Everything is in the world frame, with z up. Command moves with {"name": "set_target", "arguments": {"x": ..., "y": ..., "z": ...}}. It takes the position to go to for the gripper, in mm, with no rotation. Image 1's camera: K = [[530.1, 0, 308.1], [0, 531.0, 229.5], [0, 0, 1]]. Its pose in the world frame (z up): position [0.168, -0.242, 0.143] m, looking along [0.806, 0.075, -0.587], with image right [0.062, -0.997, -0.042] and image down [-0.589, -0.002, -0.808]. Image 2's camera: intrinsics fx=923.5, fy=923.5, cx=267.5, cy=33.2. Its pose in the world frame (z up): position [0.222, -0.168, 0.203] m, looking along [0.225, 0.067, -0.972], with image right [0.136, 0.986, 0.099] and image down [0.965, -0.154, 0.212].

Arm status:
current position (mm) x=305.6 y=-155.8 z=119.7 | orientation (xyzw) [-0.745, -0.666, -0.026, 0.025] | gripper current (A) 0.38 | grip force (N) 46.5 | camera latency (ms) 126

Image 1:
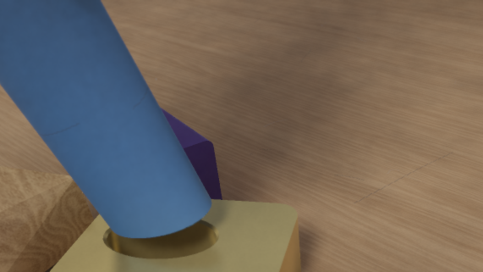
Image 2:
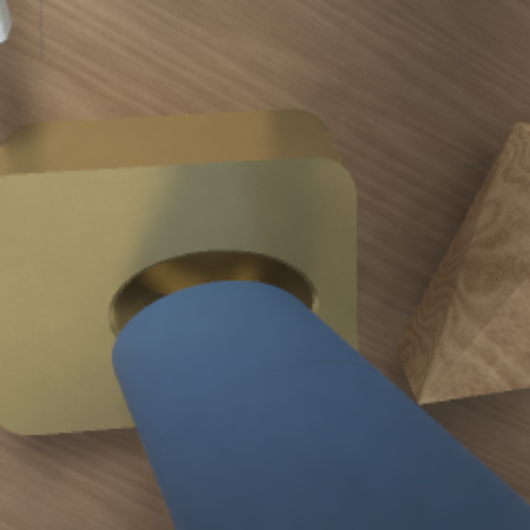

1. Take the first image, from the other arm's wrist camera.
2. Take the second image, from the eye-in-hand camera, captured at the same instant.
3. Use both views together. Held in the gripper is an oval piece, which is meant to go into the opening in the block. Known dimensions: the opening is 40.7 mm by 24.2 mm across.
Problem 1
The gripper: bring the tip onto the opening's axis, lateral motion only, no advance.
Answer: {"name": "set_target", "arguments": {"x": 303.0, "y": -154.8, "z": 119.7}}
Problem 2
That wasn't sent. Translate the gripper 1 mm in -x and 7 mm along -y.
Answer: {"name": "set_target", "arguments": {"x": 304.6, "y": -162.8, "z": 119.7}}
